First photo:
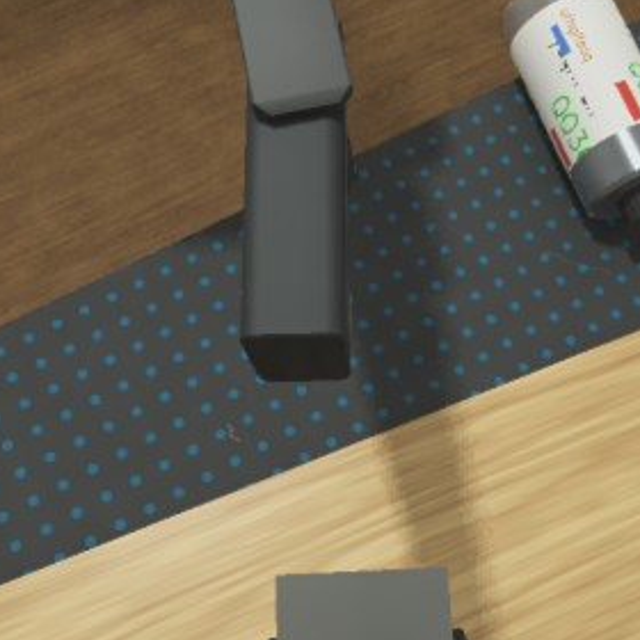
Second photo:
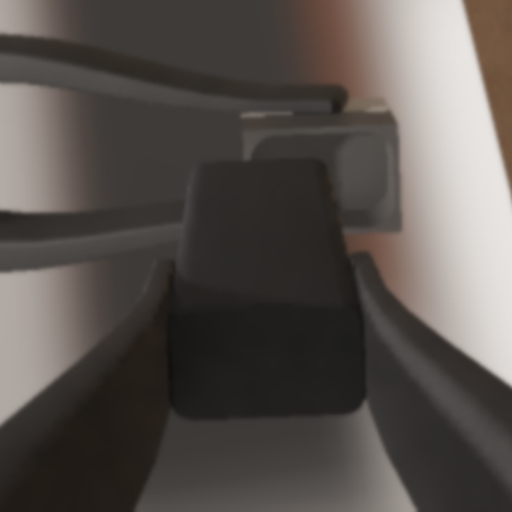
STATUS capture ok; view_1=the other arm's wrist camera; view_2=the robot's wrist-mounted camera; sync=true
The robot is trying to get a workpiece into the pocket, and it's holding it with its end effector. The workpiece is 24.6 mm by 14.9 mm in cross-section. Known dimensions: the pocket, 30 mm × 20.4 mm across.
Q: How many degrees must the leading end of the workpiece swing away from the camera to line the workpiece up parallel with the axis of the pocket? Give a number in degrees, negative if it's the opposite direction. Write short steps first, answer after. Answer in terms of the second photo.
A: Leading end at x=260, y=199
50 mm back along its center line: x=266, y=355
If it were straight, that would be at x=265, y=343
The difference has a component of 12.0 px farther from the camera
At about 7.74 px/mm, that's 12.0 / 7.74 = 1.6 mm
Its back end leans asin(1.6 / 50) = 2° that way, so its leading end points closer to the camera
Answer: 2
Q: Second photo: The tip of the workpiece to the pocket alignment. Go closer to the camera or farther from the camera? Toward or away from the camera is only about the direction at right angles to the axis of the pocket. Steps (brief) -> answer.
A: The second photo: leading end at x=260, y=199, pocket at x=322, y=181
The first photo: leading end at x=299, y=361, pocket at x=363, y=576
Let g be the gap along the axis, d the offset away from the second photo's camera, and s the offset to the right in the second photo
s ≈ -12.4 mm
In the second photo it looks 0.7 mm out along the axis: 0.34 g + 0.94 d + 0.08 s = 0.7
In the first photo it looks 30.8 mm out along the axis: 1.0 g - 0.04 s = 30.8
Solving: g = 30.3 mm, d = -9.2 mm
Answer: farther
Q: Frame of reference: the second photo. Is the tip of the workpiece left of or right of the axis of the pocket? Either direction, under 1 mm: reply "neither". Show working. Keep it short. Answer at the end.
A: Leading end at x=260, y=199, pocket at x=322, y=181
Gap along the axis ≈ 30.2 mm
Pushed straight in, it lands at x=258, y=147
Its miss has a component of 59.3 px left
Scale that way ≈ 4.78 px/mm
Offset = 59.3 / 4.78 = 12.4 mm
Answer: left
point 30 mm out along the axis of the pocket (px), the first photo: x=353, y=382
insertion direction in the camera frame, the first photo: [0.04, 0.94, -0.34]
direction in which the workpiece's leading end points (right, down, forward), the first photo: [0.01, 0.94, -0.34]
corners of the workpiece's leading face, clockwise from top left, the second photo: x=191, y=164, x=325, y=158, x=328, y=235, x=195, y=240
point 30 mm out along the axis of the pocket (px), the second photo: x=336, y=239
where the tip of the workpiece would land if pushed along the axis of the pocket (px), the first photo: x=304, y=574
